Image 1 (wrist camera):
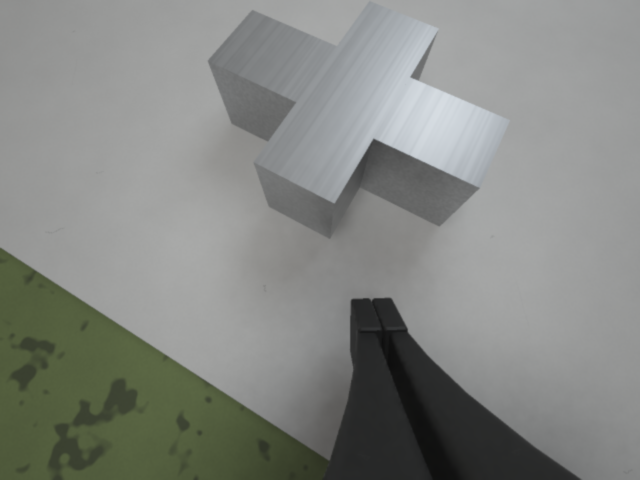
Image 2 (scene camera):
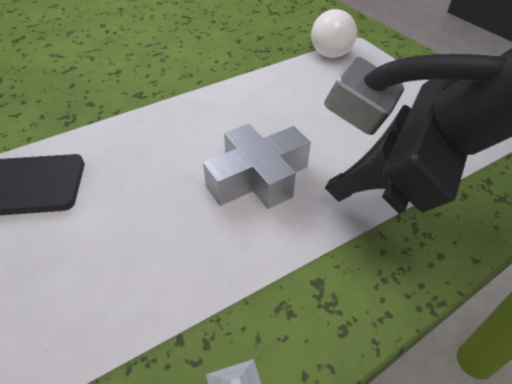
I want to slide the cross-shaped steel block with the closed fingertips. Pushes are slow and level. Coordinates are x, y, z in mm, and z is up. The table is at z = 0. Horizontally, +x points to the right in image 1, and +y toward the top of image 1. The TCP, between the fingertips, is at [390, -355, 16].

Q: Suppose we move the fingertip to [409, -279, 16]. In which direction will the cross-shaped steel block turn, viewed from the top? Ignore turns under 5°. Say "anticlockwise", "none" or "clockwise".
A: anticlockwise

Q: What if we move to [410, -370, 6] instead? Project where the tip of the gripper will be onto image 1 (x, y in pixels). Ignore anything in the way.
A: [430, 374]

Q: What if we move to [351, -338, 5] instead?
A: [249, 277]
